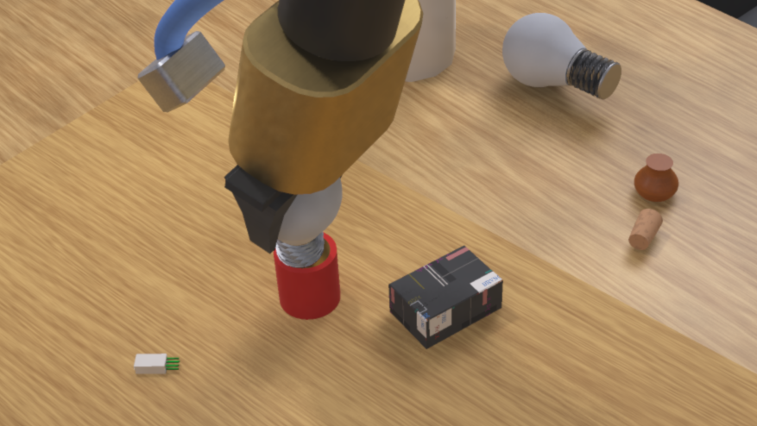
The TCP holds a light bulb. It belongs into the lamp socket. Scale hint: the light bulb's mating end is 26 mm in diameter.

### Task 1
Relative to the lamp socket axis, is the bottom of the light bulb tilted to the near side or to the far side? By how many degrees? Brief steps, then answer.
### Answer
Bottom at (300, 248)
30 mm back along its center line: (296, 219)
If it were straight, that would be at (295, 206)
The difference has a component of 11.3 px to the near side
At about 1.3 px/mm, that's 11.3 / 1.3 = 8.7 mm
Its back end leans asin(8.7 / 30) = 17° that way, so its bottom points to the far side
Answer: far side, 17°
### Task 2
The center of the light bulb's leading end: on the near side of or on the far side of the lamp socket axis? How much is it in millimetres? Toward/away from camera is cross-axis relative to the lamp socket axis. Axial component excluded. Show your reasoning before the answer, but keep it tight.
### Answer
Bottom at (300, 248), lamp socket at (305, 250)
Gap along the axis ≈ 5.1 mm
Pushed straight in, it lands at (301, 255)
Its miss has a component of 3.9 px to the near side
Scale that way ≈ 1.29 px/mm
Offset = 3.9 / 1.29 = 3.0 mm
Answer: near side, 3.0 mm
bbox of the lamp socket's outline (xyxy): [279, 233, 330, 268]
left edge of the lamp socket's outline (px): (279, 253)
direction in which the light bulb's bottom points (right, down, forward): [0.02, 0.51, 0.86]
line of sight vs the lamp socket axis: 46°
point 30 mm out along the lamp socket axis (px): (300, 209)
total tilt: 17°
